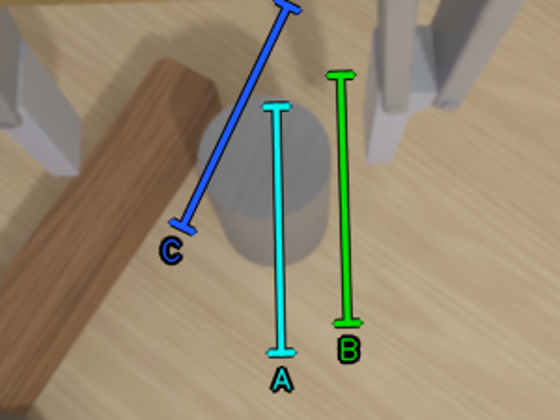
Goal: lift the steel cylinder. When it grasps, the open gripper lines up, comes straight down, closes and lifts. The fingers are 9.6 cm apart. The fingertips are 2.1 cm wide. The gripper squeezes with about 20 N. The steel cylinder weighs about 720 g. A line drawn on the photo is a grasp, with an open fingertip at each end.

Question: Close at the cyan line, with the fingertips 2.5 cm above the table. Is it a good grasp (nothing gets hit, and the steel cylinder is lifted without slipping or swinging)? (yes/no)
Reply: yes
